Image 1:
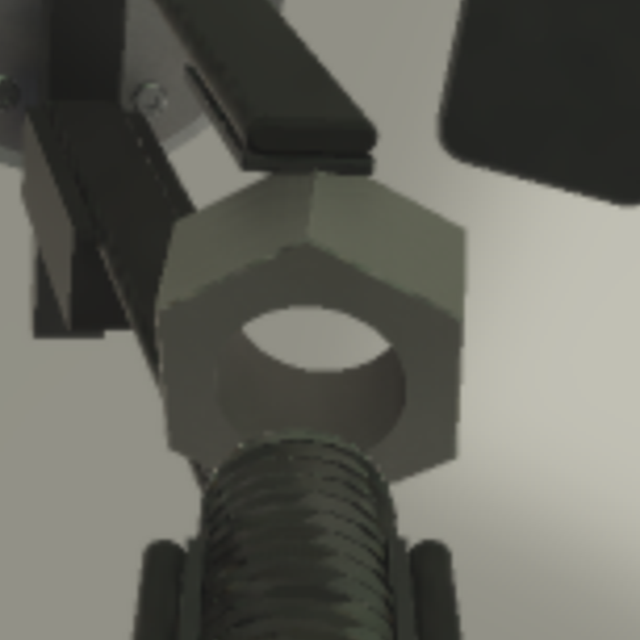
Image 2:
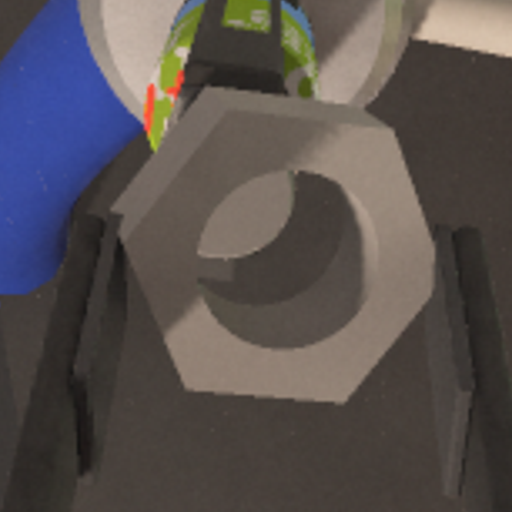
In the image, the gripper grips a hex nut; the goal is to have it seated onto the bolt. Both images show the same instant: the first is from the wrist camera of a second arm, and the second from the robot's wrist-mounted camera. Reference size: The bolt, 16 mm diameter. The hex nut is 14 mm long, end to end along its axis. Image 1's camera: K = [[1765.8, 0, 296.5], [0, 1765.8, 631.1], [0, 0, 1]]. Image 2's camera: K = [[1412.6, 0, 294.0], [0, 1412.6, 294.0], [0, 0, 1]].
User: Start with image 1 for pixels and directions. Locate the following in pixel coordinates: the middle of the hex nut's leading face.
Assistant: (309, 388)

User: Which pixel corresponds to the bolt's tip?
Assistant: (297, 511)

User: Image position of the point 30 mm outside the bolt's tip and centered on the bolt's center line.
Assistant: (297, 347)

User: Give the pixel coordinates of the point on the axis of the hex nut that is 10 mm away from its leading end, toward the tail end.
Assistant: (318, 320)

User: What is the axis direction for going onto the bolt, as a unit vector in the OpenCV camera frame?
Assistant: [0.00, 0.57, -0.82]

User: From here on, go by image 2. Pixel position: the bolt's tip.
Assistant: (222, 191)

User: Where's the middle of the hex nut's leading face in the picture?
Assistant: (261, 224)

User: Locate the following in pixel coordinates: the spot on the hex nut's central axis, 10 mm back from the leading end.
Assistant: (280, 251)

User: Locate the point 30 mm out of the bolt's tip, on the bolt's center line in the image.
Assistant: (210, 285)

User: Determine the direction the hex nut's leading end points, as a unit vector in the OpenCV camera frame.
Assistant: [-0.20, -0.29, 0.94]

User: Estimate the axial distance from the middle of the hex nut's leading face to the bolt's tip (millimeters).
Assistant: 13.4

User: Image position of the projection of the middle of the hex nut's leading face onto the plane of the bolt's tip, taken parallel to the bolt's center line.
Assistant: (262, 187)

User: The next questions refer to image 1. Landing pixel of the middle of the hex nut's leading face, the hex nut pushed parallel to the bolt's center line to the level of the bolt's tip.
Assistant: (310, 466)

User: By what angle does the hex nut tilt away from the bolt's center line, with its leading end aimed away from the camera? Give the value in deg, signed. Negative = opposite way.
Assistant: 10

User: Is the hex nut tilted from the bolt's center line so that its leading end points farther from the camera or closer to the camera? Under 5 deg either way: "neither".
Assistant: farther

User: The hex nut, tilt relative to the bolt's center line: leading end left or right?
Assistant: left

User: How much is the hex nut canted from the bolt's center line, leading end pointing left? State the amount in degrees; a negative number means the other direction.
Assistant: 5

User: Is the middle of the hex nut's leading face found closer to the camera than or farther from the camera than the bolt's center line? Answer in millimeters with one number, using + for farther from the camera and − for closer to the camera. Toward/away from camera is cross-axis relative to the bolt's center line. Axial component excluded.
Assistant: -4.1

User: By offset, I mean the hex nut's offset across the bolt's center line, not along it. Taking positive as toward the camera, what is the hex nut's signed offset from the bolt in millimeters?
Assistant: +4.1 mm

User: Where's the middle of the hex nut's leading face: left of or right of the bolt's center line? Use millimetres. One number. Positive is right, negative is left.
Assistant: 1.1
